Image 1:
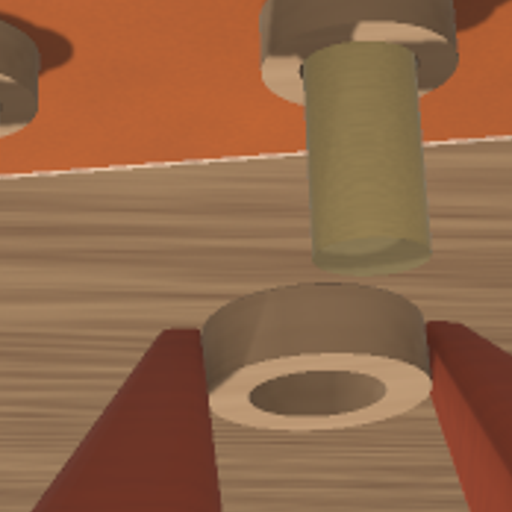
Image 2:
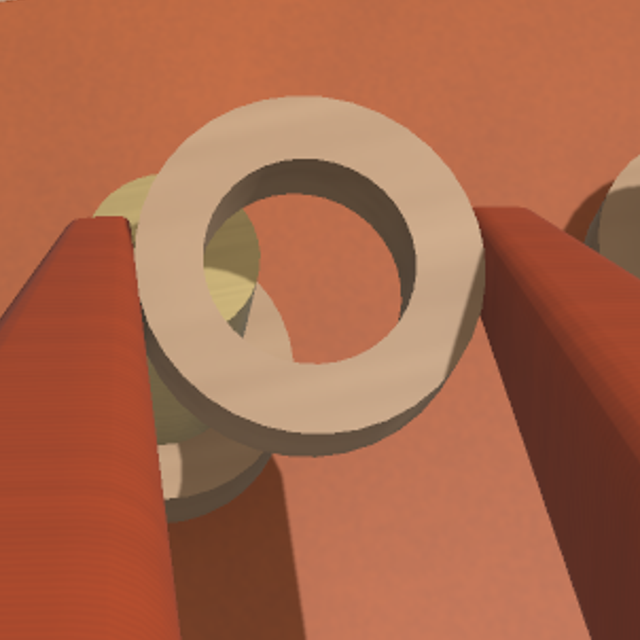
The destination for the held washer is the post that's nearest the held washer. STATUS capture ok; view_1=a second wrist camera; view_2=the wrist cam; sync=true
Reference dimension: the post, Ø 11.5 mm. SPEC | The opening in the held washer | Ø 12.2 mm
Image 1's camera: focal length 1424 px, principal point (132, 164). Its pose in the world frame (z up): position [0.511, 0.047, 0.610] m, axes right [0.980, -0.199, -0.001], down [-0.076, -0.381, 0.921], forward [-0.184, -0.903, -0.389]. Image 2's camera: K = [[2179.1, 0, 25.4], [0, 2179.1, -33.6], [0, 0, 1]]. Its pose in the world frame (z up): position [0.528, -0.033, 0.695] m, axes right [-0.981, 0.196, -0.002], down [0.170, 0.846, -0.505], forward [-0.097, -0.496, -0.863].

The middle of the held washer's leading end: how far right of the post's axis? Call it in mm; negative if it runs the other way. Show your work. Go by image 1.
Leading end at (311, 326), post at (371, 257)
Gap along the axis ≈ 8.7 mm
Pushed straight on, it lands at (307, 235)
Its miss has a component of 63.3 px left
Scale that way ≈ 10.64 px/mm
Offset = 63.3 / 10.64 = 5.9 mm
=> -5.9

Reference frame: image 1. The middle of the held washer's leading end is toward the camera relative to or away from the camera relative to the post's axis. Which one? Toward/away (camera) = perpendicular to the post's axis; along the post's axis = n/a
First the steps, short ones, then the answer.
Image 1: leading end at (311, 326), post at (371, 257)
Image 2: leading end at (299, 290), post at (171, 253)
Let g be the gap along the axis, d the offset away from image 1's camera, and s the offset to the right in image 1
s ≈ -6.0 mm
In image 1 it looks 5.9 mm out along the axis: 0.95 g + 0.32 d + 0.01 s = 5.9
In image 2 it looks -1.0 mm out along the axis: 0.39 g + 0.87 d - 0.28 s = -1.0
Solving: g = 8.6 mm, d = -6.9 mm
=> toward

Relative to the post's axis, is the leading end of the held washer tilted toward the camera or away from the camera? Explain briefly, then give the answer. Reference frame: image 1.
Leading end at (311, 326)
10 mm back along its center line: (320, 433)
If it were straight, that would be at (316, 436)
The difference has a component of 2.4 px toward the camera
At about 2.45 px/mm, that's 2.4 / 2.45 = 1.0 mm
Its back end leans asin(1.0 / 10) = 6° that way, so its leading end points away from the camera
=> away
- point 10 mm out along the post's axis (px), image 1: (378, 357)
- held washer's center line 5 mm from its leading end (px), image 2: (307, 266)
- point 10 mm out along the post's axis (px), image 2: (180, 189)
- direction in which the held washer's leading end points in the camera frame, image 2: [0.02, 0.42, 0.91]
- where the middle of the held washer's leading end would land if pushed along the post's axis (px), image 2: (284, 342)

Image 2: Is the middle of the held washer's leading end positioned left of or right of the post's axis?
right

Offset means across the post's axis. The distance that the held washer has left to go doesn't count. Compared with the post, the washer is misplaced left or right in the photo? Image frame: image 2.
Right
